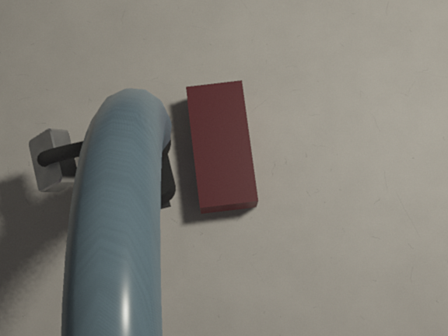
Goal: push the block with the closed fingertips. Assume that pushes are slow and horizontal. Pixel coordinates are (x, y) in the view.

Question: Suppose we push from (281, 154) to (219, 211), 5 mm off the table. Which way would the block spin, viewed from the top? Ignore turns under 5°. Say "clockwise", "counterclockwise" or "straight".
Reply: clockwise
